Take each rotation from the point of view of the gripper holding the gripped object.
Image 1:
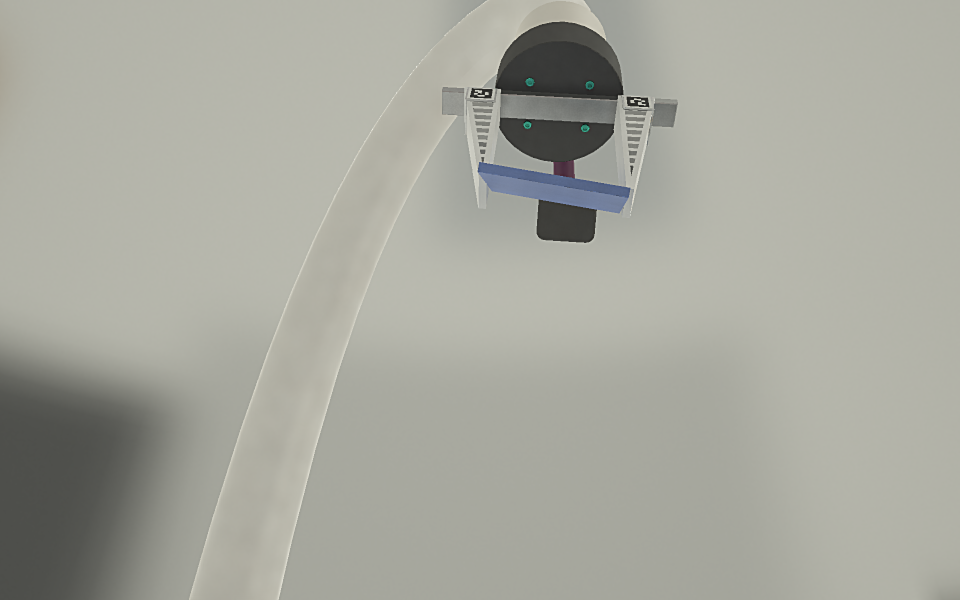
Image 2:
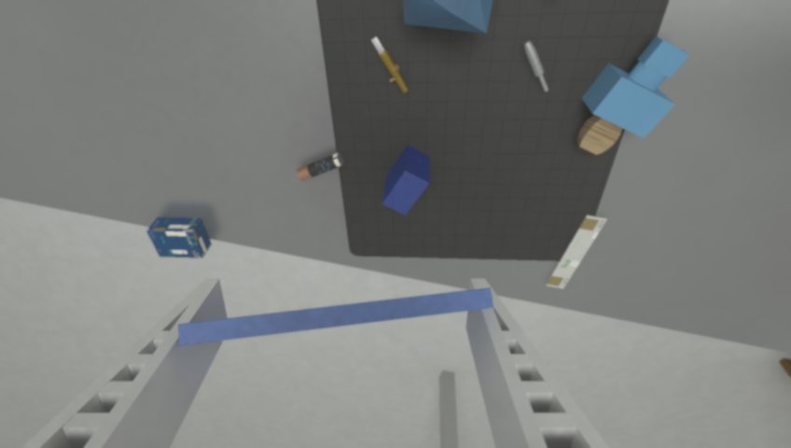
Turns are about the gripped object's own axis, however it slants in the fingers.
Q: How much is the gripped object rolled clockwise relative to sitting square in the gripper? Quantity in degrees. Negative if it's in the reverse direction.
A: -6.7

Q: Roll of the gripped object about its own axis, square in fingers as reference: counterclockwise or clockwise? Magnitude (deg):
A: 6.7° counterclockwise
